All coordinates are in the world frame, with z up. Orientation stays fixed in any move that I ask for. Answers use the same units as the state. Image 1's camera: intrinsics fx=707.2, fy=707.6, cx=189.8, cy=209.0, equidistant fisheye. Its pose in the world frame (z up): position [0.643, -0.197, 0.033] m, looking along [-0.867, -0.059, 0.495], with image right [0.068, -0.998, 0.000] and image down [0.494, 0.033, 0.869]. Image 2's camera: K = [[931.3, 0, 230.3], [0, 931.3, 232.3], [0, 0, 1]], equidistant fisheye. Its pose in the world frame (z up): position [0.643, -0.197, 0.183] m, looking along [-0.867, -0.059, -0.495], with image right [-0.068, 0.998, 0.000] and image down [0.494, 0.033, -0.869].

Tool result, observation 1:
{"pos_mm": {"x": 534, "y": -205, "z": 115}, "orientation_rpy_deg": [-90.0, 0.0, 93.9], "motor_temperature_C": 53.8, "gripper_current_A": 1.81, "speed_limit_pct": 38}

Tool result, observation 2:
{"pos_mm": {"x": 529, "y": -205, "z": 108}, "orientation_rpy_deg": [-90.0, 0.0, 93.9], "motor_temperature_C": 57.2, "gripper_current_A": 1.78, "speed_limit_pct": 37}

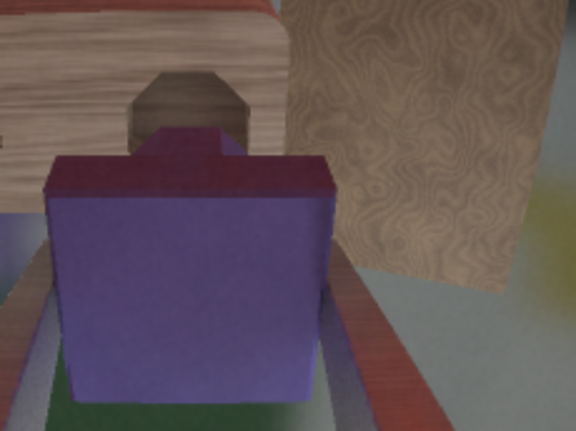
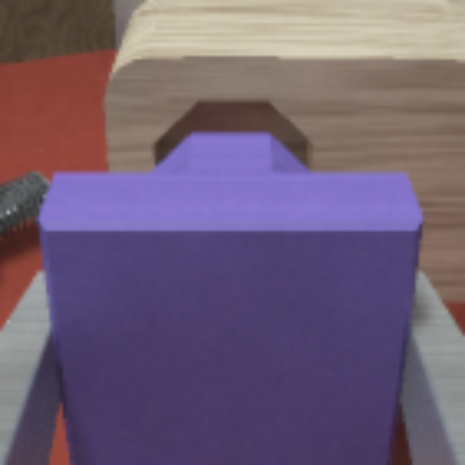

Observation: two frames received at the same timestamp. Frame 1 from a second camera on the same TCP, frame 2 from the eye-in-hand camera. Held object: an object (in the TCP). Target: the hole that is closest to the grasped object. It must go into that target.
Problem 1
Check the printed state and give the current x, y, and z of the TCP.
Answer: {"x": 529, "y": -205, "z": 108}
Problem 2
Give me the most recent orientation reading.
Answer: [-90.0, 0.0, 93.9]
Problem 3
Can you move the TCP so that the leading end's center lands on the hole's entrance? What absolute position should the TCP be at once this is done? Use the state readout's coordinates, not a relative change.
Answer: {"x": 506, "y": -206, "z": 104}
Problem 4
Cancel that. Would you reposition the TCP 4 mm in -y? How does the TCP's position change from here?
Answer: {"x": 0, "y": -4, "z": 0}
